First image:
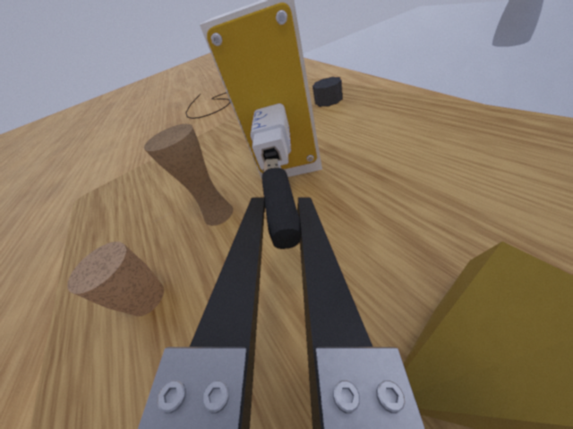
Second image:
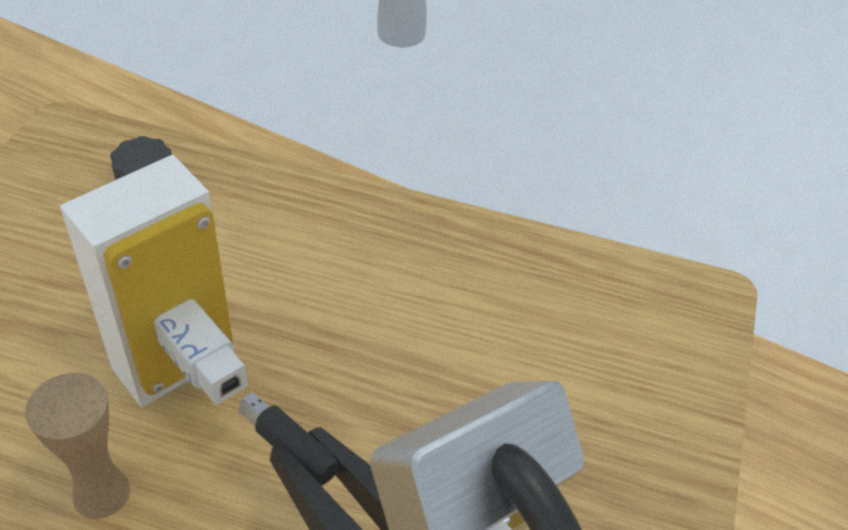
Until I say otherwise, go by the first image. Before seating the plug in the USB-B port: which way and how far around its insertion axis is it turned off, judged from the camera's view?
clockwise 15°
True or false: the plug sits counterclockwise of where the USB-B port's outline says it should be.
False.
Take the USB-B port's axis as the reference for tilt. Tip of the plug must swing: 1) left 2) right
2
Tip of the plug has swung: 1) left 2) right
1
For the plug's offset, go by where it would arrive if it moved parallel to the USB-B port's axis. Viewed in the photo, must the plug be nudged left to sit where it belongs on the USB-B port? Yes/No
Yes
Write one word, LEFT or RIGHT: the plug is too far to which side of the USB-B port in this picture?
RIGHT
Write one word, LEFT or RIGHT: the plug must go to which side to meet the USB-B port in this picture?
LEFT
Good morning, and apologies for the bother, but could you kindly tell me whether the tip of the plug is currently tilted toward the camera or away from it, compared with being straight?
Away
